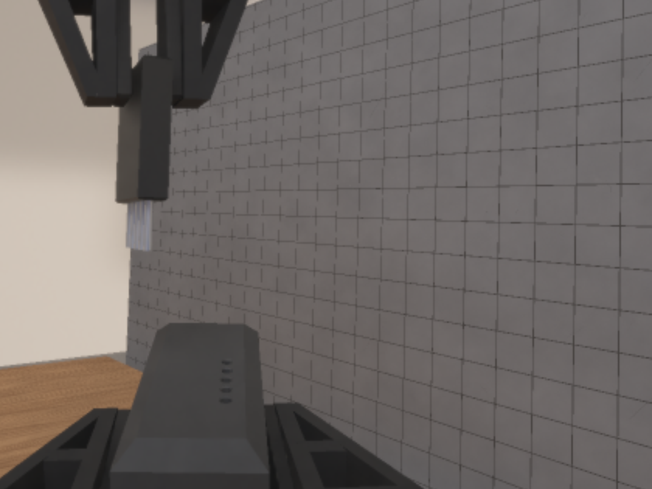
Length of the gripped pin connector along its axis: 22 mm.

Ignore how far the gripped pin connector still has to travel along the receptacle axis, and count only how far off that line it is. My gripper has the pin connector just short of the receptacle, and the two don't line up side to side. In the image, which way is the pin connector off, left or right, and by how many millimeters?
Left, 10.8 mm

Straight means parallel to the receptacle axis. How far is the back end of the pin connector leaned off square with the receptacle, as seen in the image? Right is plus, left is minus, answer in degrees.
2.7°

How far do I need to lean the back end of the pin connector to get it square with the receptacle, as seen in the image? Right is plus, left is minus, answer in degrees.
-2.7°

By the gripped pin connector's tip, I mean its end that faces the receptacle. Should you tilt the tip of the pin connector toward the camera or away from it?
away

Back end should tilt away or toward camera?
toward
